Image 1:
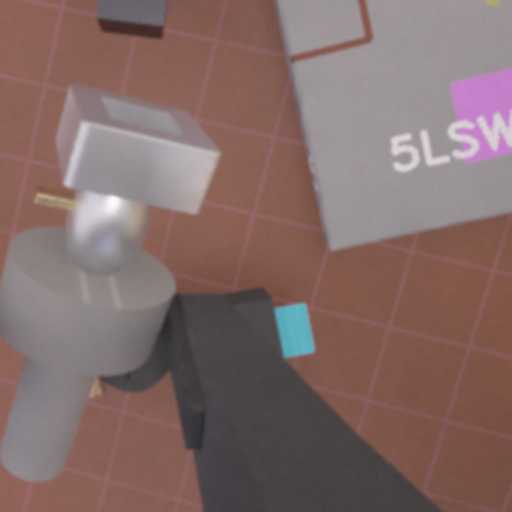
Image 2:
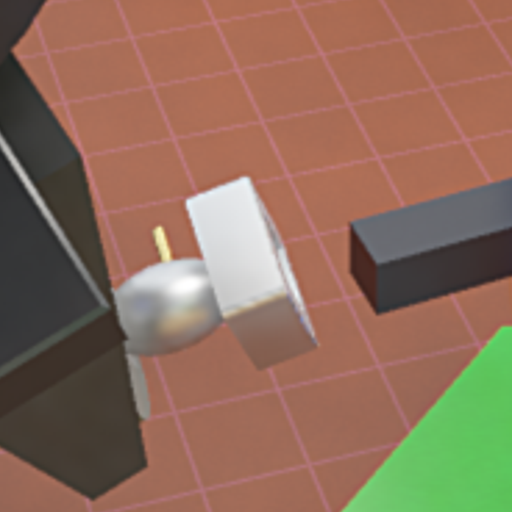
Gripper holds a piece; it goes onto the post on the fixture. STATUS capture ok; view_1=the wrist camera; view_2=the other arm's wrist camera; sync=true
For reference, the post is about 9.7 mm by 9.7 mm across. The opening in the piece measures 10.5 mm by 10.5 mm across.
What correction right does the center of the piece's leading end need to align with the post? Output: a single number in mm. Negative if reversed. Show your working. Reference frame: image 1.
Leading end at (141, 115), post at (130, 29)
Gap along the axis ≈ 13.2 mm
Pushed straight on, it lands at (156, 18)
Its miss has a component of 23.4 px right
Scale that way ≈ 6.97 px/mm
Offset = 23.4 / 6.97 = 3.4 mm
Answer: -3.4
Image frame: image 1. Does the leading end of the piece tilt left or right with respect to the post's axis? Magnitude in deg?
9° right
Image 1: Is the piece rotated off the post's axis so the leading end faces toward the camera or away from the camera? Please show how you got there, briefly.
If it were straight, the piece would be seen about 86° from end-on
It's seen about 104° from end-on
Its tail end leans 104 - 86 = 18° away from the camera, so its leading end points toward the camera
Answer: toward
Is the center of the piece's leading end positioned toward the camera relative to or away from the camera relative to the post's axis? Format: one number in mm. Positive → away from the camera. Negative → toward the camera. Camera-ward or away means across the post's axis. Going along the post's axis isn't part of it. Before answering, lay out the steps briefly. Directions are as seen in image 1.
Image 1: leading end at (141, 115), post at (130, 29)
Image 2: leading end at (284, 263), post at (363, 268)
Let g be the gap along the axis, d the offset away from image 1's camera, and s the offset to the right in image 1
s ≈ 3.4 mm
In image 1 it looks 11.1 mm out along the axis: 0.98 g + 0.2 d = 11.1
In image 2 it looks -3.6 mm across the axis (down is positive): 0.67 d + 0.74 s = -3.6
Solving: g = 13.2 mm, d = -9.1 mm
Answer: -9.1
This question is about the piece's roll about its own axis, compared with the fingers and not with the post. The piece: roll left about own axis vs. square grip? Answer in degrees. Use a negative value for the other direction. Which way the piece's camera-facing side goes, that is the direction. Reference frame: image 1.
-6
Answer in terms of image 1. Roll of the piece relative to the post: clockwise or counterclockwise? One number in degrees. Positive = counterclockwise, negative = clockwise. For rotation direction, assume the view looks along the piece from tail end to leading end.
-16
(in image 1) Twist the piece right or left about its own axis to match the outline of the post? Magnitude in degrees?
16° left
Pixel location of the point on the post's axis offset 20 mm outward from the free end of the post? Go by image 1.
(111, 160)
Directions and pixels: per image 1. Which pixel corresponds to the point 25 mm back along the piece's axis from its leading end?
(93, 267)
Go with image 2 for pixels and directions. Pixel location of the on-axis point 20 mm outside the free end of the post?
(228, 306)
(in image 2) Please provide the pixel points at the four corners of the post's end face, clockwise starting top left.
(349, 221), (377, 264), (376, 315), (349, 272)
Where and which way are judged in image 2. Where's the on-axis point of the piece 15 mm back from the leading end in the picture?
(180, 303)
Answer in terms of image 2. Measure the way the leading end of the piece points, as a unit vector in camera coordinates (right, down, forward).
[0.93, -0.36, -0.06]
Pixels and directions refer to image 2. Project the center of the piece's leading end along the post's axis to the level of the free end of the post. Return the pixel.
(374, 238)
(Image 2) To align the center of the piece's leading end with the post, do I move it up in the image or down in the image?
down
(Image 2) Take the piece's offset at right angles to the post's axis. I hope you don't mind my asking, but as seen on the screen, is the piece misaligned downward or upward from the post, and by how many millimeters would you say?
Upward, 3.6 mm
